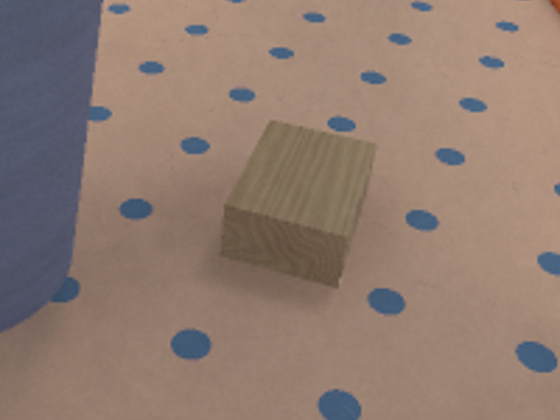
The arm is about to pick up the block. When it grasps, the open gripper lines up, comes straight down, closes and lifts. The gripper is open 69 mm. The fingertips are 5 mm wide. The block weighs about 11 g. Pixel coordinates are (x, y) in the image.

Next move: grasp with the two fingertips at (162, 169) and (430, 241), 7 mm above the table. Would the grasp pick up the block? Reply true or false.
true
